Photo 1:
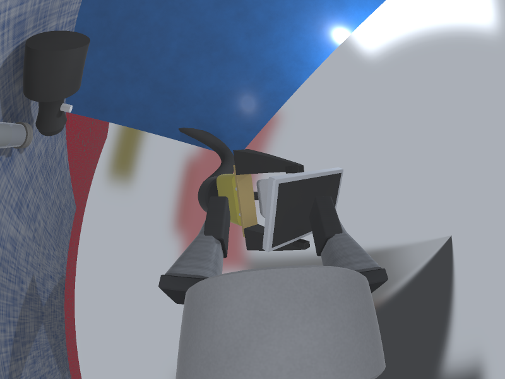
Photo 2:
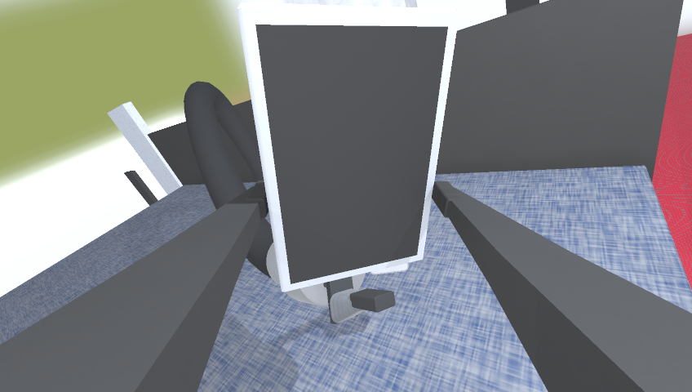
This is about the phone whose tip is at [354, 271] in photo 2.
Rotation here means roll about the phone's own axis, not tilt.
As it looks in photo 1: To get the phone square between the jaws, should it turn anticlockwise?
Yes

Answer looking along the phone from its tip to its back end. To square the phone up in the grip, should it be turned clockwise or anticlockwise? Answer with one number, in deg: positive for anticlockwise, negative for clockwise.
15.8

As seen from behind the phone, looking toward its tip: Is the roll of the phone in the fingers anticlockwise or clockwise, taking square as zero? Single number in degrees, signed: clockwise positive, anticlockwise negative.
-15.8
